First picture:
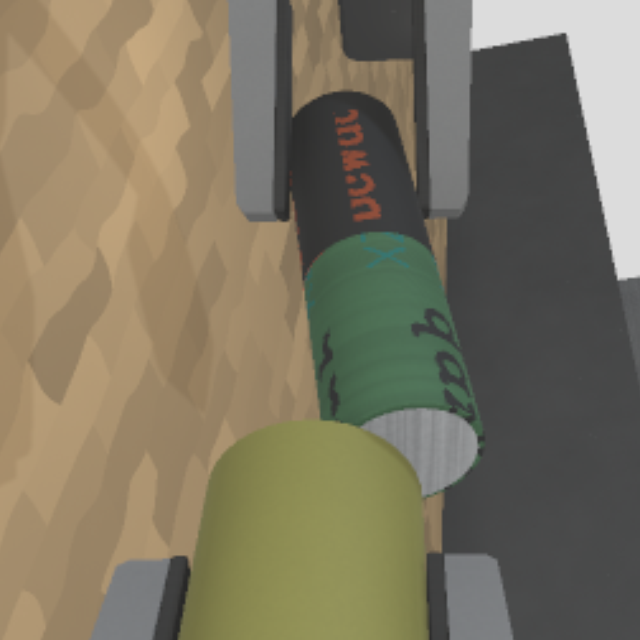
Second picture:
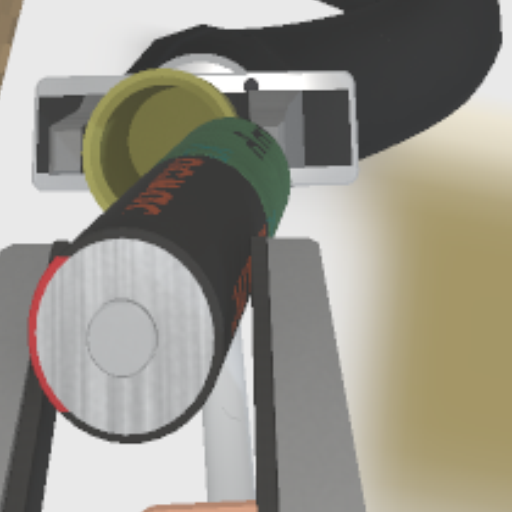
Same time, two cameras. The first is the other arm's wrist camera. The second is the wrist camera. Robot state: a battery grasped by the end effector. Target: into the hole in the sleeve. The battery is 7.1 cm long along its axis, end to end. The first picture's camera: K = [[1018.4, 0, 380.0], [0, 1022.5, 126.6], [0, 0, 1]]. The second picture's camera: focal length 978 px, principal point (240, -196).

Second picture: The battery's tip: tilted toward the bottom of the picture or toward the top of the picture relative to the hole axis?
Up
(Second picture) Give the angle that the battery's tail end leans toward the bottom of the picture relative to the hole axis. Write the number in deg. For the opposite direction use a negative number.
8
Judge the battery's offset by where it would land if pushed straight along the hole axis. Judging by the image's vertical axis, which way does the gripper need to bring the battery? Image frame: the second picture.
Up
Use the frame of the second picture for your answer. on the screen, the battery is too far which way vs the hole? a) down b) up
a
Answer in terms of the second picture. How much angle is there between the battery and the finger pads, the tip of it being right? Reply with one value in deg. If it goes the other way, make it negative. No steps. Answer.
8
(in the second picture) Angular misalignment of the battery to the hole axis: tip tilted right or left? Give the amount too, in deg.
8 degrees right
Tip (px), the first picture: (407, 457)
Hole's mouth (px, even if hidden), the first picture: (314, 500)
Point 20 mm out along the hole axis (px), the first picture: (322, 391)
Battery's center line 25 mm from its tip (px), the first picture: (378, 315)
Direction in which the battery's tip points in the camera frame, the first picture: [0.15, 0.59, -0.80]
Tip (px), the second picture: (230, 179)
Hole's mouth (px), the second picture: (161, 150)
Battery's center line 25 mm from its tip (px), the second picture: (204, 218)
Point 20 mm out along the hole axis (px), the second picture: (151, 156)
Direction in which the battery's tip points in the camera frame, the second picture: [0.15, 0.15, 0.98]
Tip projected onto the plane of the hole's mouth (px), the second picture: (230, 178)
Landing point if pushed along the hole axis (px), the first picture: (407, 471)
